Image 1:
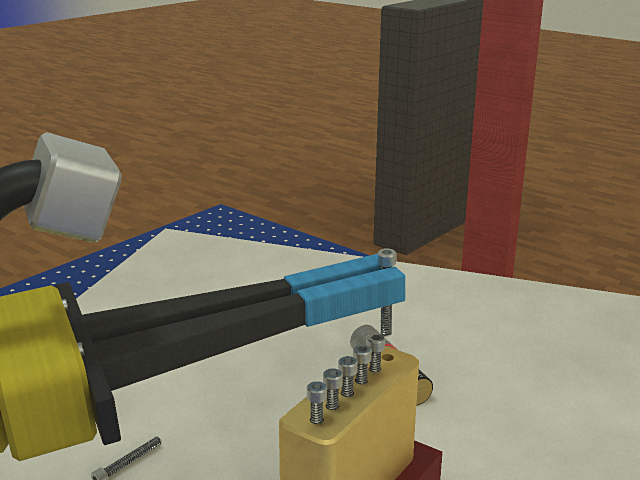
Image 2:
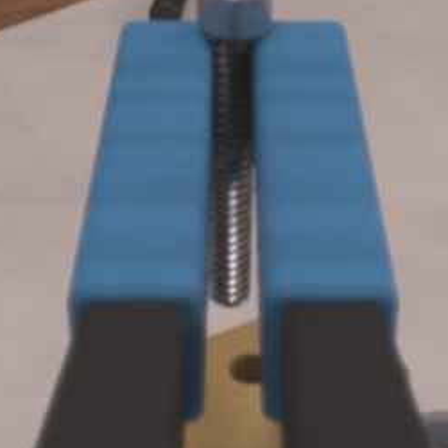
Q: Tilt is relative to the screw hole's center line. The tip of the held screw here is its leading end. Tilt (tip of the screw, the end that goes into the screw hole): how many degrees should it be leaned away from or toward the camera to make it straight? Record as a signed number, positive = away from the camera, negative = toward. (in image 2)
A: -2°

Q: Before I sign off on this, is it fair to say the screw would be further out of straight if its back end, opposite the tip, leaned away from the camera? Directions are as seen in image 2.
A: No

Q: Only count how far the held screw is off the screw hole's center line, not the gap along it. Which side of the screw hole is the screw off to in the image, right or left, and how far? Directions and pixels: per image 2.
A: Left, 2.6 mm

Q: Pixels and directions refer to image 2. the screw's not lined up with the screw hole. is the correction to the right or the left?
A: to the right

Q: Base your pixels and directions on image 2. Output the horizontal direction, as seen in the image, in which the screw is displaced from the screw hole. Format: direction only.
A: left
